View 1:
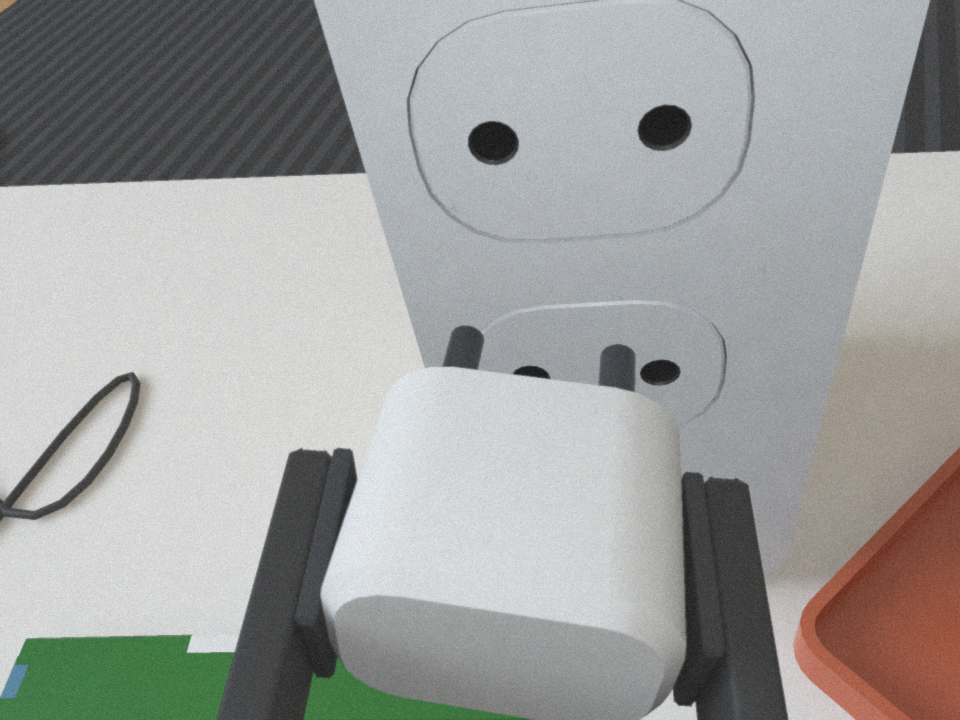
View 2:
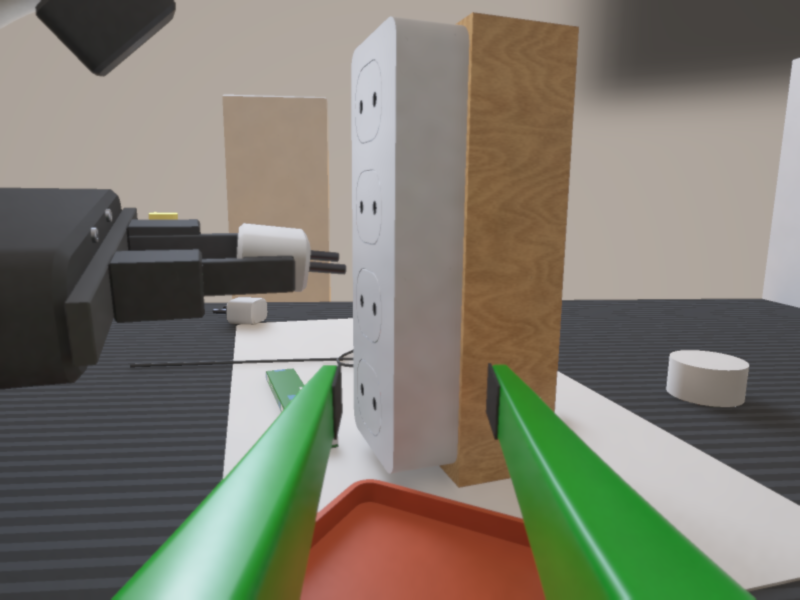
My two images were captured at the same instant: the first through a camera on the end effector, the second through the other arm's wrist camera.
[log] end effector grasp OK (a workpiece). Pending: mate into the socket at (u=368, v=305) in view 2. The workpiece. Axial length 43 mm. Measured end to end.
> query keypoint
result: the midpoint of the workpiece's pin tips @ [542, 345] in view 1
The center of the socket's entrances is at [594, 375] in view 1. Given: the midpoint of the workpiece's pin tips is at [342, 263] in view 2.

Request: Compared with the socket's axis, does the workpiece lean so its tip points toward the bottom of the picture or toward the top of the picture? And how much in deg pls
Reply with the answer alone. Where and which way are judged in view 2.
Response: down, 6.6°

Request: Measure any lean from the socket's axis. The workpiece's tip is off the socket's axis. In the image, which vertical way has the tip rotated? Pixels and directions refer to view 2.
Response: Down

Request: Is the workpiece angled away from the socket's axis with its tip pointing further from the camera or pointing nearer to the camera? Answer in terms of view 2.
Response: nearer

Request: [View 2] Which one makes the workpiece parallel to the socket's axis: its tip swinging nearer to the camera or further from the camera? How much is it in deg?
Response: further, 2.9°

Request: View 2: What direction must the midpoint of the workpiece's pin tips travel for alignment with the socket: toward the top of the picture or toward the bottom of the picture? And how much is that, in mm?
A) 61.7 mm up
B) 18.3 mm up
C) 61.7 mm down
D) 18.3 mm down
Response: D

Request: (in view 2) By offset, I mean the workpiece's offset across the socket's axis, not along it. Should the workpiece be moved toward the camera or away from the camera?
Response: toward the camera

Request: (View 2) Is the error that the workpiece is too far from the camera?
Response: Yes

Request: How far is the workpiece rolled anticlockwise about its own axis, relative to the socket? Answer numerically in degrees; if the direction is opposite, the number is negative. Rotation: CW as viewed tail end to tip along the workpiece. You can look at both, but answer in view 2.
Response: -9.6

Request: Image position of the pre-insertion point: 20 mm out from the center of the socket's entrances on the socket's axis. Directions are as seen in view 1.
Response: [597, 490]

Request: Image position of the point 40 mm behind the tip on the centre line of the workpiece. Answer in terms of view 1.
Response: [498, 636]

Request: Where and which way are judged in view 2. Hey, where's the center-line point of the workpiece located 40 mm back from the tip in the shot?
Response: [244, 255]

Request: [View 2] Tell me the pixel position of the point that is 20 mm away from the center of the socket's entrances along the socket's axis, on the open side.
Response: [321, 307]

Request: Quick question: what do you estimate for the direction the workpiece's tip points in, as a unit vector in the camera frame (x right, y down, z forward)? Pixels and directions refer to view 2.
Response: [0.96, 0.06, 0.29]

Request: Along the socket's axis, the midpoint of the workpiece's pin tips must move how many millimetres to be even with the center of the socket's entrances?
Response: 9.7 mm

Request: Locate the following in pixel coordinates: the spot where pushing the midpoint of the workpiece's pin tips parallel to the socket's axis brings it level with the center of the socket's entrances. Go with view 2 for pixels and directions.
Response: [364, 262]

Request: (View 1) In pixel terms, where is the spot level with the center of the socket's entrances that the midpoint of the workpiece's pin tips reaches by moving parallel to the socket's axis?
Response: [543, 292]

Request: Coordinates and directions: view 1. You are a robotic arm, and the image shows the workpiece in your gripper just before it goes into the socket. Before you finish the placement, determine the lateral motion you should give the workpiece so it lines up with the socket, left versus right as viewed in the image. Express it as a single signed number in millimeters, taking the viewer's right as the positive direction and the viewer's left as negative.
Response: +7.1 mm

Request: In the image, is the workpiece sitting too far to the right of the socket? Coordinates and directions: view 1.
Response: No

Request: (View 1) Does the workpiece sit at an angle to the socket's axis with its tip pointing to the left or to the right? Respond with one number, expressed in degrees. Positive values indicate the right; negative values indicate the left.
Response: 4.3
